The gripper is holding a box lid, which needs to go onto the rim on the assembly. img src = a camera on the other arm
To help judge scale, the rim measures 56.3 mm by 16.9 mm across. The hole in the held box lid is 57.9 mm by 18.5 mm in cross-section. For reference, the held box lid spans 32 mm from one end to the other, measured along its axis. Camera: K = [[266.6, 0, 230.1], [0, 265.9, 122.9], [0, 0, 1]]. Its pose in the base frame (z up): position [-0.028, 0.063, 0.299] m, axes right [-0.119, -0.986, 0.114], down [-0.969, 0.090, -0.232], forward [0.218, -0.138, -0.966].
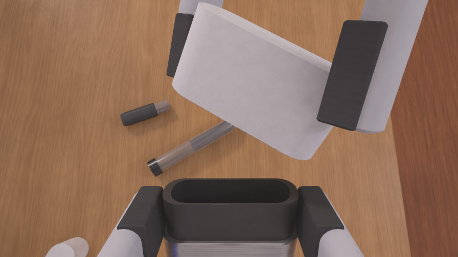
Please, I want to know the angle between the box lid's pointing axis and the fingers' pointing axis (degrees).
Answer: 20°
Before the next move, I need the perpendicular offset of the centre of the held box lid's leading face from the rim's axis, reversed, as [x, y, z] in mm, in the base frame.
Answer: [-4.5, 5.8, 6.0]
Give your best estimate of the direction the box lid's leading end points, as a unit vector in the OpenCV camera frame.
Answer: [-0.39, 0.80, 0.46]
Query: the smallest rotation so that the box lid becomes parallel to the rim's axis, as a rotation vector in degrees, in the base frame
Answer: [-13, 8, 17]
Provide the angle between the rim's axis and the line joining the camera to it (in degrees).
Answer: 51°
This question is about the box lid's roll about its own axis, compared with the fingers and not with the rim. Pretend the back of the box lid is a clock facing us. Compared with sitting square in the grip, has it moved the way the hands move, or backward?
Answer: It has moved backward, 27°.
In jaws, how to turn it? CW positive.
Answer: +27°
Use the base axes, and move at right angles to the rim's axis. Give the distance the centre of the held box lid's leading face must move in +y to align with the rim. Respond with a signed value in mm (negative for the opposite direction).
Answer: 6
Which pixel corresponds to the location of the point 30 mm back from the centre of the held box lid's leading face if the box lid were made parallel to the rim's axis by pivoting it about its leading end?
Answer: (243, 37)
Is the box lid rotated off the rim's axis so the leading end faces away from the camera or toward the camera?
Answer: Away
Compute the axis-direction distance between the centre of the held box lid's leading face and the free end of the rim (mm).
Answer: 31 mm
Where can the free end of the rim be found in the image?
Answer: (230, 190)
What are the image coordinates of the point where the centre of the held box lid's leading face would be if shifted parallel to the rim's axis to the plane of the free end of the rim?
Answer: (240, 178)
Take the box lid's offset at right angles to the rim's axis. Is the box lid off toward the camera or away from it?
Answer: away
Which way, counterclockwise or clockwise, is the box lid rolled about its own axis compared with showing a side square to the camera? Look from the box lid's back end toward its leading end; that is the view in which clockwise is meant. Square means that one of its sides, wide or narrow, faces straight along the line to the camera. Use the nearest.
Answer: Clockwise
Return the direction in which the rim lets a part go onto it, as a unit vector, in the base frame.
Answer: [-0.79, 0.02, -0.62]
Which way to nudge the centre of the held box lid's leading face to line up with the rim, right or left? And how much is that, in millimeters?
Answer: Left, 4 mm
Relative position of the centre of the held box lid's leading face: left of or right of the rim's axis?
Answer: Right
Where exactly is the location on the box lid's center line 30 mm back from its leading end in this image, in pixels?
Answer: (276, 45)
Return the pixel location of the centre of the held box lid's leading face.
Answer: (241, 115)
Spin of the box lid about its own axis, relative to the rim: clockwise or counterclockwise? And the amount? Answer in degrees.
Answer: Clockwise, 20°
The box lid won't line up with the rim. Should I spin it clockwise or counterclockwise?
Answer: Spin it 20° counterclockwise.
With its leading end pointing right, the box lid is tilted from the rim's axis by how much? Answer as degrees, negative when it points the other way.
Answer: -23
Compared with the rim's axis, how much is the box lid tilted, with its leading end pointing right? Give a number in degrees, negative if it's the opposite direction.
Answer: -23
